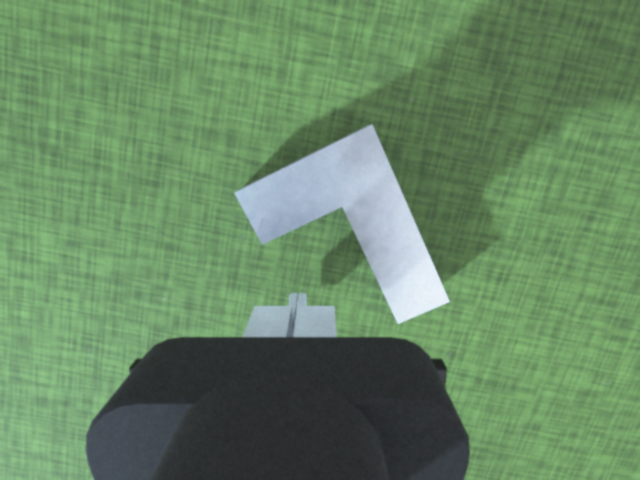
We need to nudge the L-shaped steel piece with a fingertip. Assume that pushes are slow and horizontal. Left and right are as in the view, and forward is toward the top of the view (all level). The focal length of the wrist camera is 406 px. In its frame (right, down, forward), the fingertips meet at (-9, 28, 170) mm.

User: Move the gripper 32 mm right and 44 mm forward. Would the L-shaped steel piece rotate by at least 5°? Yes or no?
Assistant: Yes
